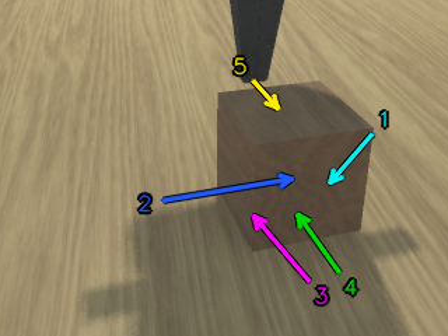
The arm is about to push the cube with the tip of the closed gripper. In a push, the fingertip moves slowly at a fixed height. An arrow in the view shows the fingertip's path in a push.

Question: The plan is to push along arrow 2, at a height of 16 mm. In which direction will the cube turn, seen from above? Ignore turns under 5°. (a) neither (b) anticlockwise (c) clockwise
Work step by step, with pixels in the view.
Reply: The push goes from (164, 200) to (291, 178).
In the view, it goes mostly right.
The center of mass is at (288, 160). Projected to the push's height, it's at (287, 179).
The push's line passes through the center of mass.
Pushing right, through the center of mass, slides it with almost no turn.
Answer: a
